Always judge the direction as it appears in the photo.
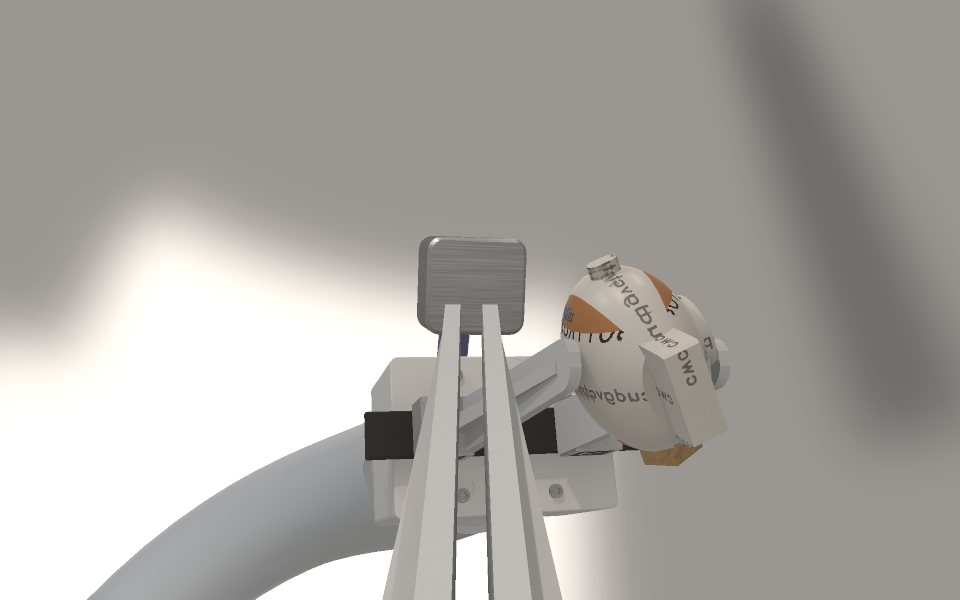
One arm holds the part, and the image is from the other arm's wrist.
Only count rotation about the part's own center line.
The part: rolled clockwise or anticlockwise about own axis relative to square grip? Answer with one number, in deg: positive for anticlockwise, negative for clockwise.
+25
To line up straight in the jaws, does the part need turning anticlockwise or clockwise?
clockwise
